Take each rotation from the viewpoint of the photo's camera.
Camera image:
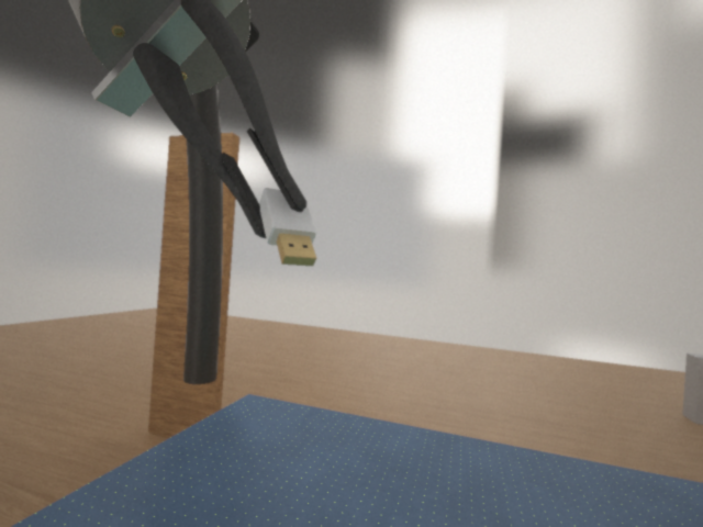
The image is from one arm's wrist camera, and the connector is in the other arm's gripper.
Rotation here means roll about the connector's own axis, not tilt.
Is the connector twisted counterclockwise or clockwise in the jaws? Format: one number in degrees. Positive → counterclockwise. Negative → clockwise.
32
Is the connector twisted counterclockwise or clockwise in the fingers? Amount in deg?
32 degrees counterclockwise
